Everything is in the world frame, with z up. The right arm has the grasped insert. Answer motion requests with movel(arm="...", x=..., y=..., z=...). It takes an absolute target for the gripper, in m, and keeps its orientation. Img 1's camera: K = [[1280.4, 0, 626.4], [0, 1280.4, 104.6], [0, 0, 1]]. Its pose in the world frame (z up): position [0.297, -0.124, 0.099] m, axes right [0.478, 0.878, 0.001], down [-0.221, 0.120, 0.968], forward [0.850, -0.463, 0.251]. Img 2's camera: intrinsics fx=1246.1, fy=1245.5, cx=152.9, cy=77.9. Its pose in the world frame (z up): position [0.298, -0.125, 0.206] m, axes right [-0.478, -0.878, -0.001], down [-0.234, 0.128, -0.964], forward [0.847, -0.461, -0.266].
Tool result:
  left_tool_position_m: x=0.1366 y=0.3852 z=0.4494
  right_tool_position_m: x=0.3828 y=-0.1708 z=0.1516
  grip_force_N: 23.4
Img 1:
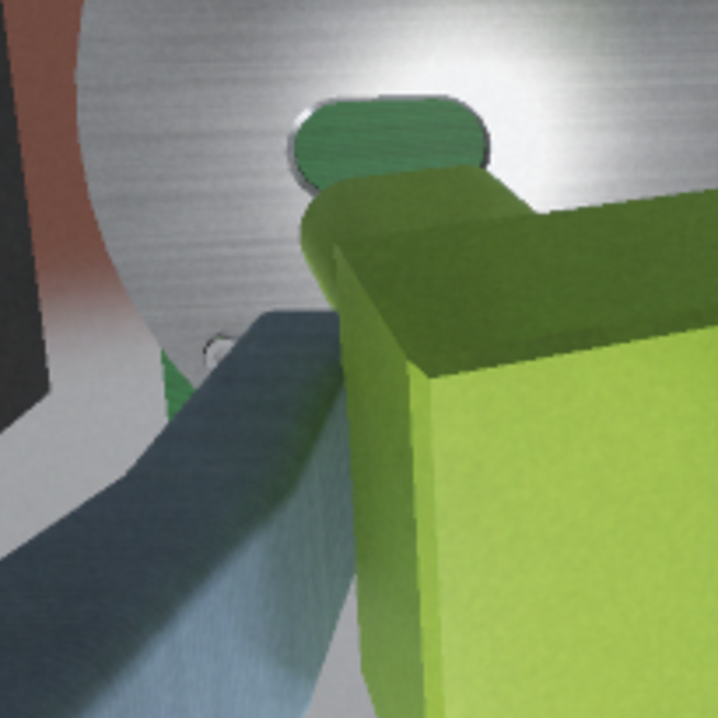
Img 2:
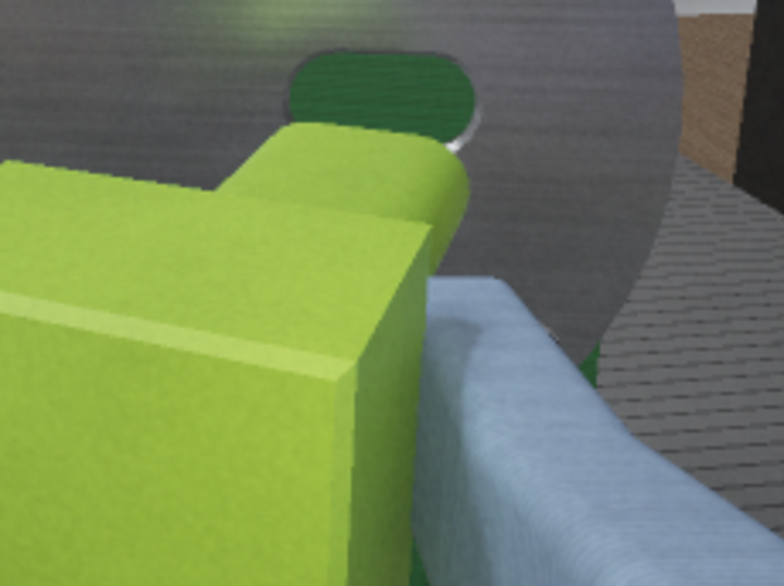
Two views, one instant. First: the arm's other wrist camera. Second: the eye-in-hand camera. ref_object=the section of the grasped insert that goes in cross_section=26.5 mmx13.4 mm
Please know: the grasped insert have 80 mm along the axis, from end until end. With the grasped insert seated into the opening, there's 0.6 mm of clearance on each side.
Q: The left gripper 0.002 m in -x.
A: movel(arm="left", x=0.1346, y=0.3852, z=0.4494)
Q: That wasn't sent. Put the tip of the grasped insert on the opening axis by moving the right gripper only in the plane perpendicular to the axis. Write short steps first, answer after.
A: Now at x=0.3828 y=-0.1708 z=0.1516
Move by x=-0.0021 y=-0.0029 z=0.0002
x: 0.3828 - 0.0021 = 0.3807
y: -0.1708 - 0.0029 = -0.1737
z: 0.1516 + 0.0002 = 0.1518
Answer: movel(arm="right", x=0.3807, y=-0.1737, z=0.1518)
